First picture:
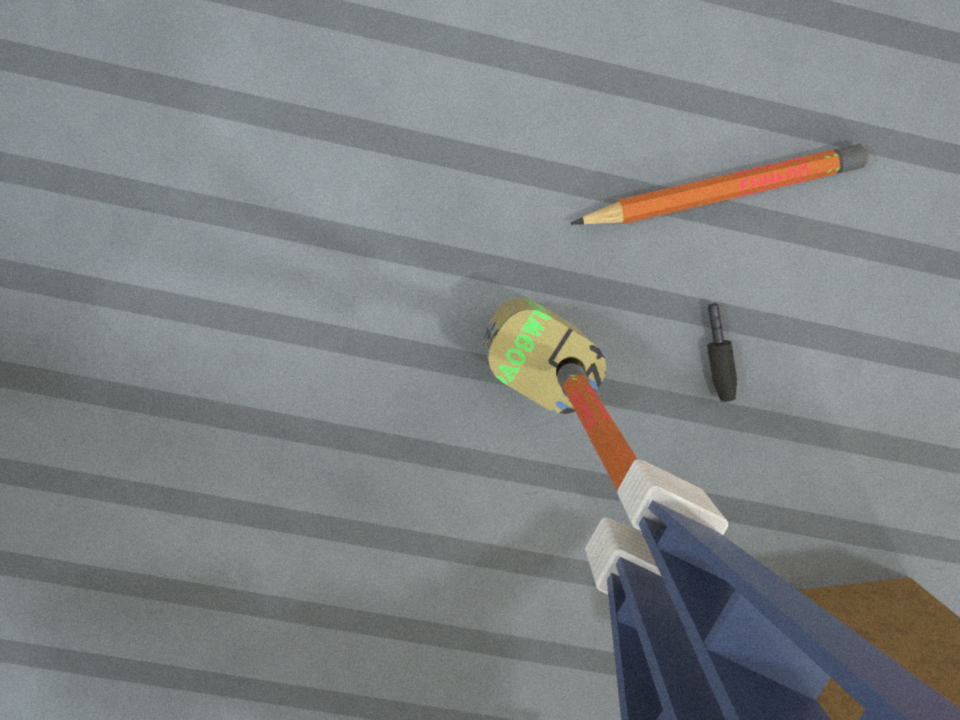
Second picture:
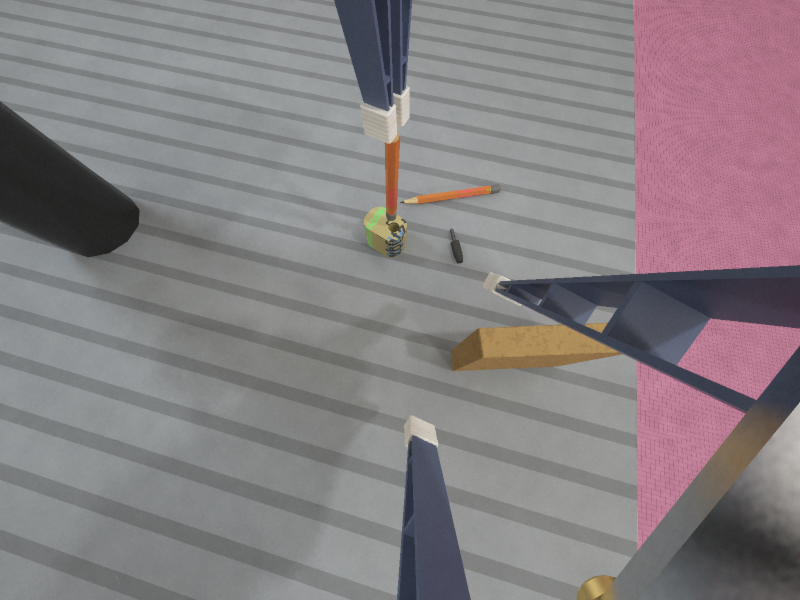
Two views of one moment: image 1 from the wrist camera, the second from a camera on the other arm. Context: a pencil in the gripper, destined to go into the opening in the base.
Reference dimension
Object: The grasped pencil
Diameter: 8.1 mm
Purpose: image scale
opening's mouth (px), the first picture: (570, 371)
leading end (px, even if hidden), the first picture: (570, 375)
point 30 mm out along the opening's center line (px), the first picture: (588, 395)
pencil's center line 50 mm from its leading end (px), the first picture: (609, 444)
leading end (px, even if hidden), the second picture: (391, 217)
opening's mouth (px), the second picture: (393, 227)
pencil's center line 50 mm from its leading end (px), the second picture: (391, 177)
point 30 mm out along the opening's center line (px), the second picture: (393, 204)
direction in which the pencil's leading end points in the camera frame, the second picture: [-0.03, 0.23, 0.97]
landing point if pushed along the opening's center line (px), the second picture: (391, 225)
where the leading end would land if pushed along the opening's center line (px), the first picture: (564, 367)
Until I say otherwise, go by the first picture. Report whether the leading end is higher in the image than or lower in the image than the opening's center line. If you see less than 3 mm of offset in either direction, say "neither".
neither
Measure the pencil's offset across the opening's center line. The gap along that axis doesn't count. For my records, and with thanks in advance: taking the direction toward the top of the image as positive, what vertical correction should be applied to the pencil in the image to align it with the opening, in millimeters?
-1 mm
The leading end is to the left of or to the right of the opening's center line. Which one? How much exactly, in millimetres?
left, 2 mm
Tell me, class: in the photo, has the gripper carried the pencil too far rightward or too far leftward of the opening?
It has carried it too far leftward.
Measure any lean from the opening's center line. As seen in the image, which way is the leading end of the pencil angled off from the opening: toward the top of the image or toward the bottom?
top
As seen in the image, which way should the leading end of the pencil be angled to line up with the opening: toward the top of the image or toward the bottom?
bottom
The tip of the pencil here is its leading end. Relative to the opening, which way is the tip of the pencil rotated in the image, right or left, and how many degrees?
Left, 2 degrees
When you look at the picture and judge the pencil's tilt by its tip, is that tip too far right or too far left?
The tip is too far left.
